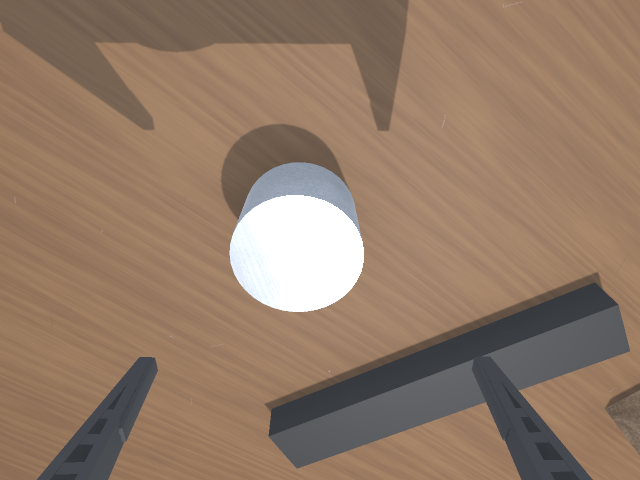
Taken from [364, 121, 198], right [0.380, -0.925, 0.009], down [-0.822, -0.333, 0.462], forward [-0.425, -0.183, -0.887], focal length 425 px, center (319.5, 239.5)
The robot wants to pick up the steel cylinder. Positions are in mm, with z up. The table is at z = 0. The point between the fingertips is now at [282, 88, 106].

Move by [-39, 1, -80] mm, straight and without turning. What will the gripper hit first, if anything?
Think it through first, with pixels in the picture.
Path of the gripper's tip: [315, 363] to [284, 301]
Height above the table: 106 mm to 25 mm
Nothing is in the way.
Answer: Nothing

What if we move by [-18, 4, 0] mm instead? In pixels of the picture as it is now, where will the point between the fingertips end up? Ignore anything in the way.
[281, 401]

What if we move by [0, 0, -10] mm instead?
[315, 340]

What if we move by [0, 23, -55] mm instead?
[262, 246]

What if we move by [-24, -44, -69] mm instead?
[381, 319]

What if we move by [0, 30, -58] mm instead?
[244, 236]

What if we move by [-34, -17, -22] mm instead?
[323, 395]

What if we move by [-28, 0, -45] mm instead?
[290, 332]
